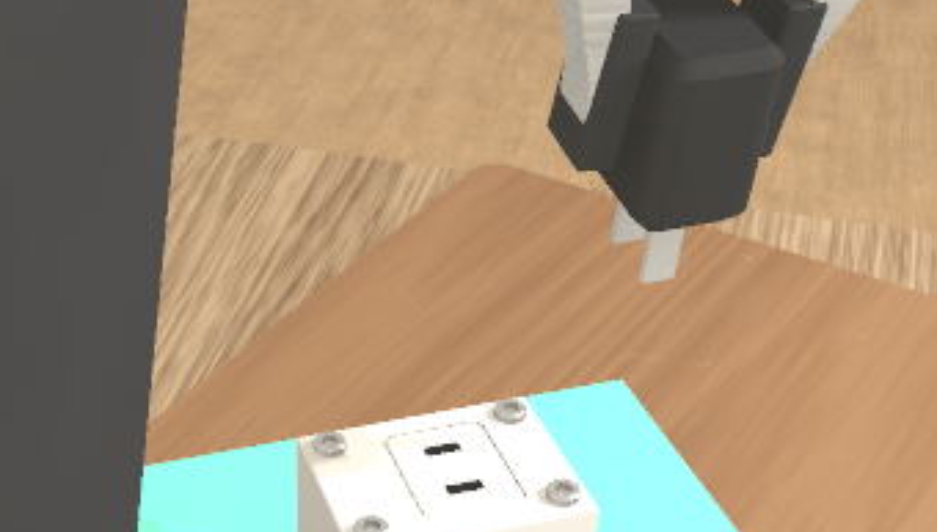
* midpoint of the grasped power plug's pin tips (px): [641, 259]
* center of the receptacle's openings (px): [453, 467]
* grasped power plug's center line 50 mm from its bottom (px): [691, 18]
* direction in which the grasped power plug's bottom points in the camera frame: [0.01, 0.70, 0.71]
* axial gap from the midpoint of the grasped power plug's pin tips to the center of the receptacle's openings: 42 mm
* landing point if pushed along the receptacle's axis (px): [613, 436]
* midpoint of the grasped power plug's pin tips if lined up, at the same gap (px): [466, 290]
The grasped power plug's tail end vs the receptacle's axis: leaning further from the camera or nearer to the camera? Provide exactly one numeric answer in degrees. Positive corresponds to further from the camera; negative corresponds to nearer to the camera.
-5
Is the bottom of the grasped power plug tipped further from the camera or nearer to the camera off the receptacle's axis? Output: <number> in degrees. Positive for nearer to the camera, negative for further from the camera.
-5
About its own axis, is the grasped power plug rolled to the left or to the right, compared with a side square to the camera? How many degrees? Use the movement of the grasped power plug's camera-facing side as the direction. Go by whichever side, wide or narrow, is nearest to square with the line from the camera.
right, 32°
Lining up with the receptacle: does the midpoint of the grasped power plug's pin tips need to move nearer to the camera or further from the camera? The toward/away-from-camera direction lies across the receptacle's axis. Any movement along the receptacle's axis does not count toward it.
nearer
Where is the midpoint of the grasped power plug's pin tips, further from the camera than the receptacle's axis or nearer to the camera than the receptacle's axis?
further
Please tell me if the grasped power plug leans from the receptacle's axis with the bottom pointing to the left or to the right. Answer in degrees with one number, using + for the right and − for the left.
-2
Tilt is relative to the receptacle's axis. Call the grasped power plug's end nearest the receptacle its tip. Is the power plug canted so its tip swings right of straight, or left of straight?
Left
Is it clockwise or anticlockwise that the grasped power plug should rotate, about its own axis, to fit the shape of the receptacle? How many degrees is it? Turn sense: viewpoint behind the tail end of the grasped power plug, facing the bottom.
0°
